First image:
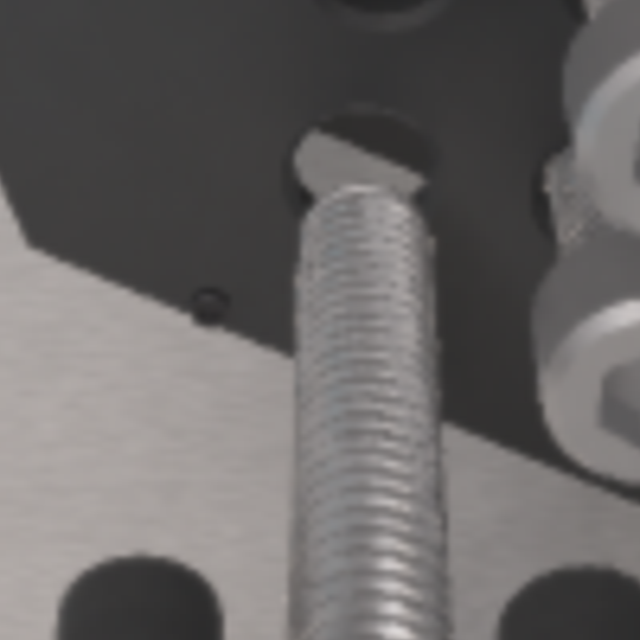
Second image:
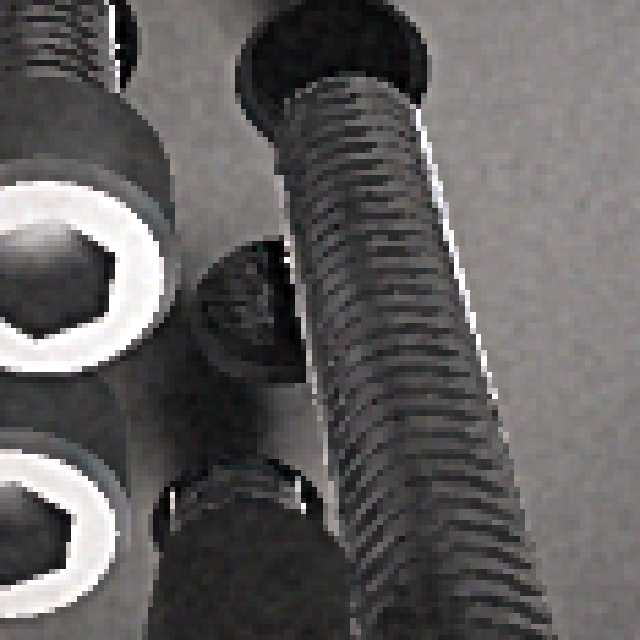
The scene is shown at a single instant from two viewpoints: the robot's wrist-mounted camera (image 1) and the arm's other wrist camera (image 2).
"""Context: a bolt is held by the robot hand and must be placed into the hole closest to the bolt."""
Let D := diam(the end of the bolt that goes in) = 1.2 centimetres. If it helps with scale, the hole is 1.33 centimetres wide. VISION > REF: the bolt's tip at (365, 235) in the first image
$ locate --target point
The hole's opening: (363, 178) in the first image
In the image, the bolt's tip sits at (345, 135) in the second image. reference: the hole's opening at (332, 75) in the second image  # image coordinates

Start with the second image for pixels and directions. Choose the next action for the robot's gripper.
It's lined up and straight, so push it straight in.
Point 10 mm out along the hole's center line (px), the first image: (365, 236)
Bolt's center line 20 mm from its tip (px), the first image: (366, 366)
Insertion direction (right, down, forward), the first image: [0.05, -0.43, 0.90]
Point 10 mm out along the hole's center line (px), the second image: (345, 142)
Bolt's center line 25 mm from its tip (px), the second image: (387, 327)
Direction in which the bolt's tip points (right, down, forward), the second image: [-0.10, -0.43, 0.90]
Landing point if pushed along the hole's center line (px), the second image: (332, 72)
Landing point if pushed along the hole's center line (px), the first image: (363, 181)
